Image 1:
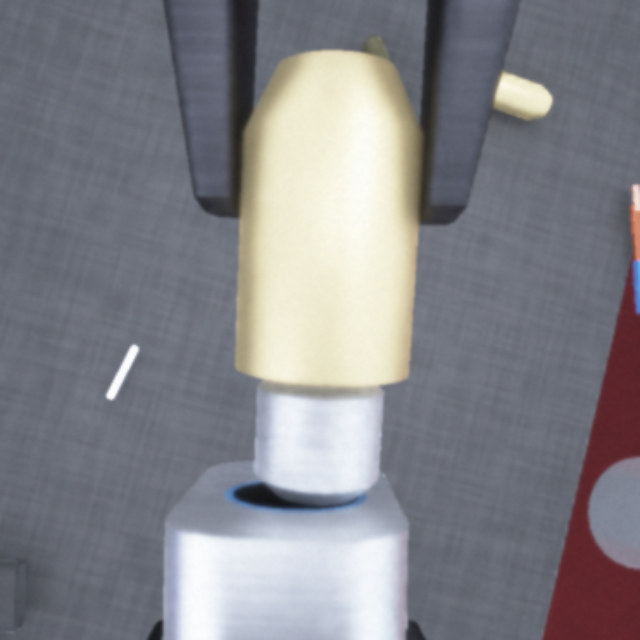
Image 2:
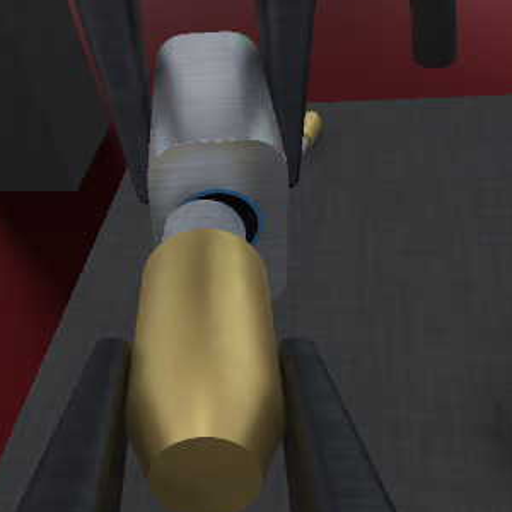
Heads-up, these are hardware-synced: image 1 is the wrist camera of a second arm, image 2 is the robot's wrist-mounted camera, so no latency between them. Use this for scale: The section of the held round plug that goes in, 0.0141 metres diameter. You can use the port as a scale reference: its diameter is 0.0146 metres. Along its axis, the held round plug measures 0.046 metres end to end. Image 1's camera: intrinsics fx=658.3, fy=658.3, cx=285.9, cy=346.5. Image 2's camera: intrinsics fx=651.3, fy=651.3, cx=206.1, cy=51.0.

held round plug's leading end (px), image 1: (315, 489)
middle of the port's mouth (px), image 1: (295, 494)
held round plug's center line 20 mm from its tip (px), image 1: (324, 315)
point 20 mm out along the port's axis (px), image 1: (298, 321)
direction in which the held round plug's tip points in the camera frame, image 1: [-0.04, 0.99, 0.13]
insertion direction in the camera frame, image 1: [-0.02, 1.00, 0.01]
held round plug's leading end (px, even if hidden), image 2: (204, 227)
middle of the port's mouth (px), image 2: (217, 225)
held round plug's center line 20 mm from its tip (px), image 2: (204, 308)
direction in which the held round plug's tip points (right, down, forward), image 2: [-0.01, -0.34, 0.94]
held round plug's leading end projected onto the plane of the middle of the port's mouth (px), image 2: (204, 224)
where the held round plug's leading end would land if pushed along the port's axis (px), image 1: (315, 495)

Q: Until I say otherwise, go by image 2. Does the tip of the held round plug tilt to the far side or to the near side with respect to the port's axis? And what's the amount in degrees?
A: 7° to the far side

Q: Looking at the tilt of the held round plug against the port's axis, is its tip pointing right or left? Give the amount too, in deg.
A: 2° right

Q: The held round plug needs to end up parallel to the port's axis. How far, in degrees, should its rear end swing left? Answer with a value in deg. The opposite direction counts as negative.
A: -2

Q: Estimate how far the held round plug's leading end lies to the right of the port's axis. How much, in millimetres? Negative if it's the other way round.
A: -2.3
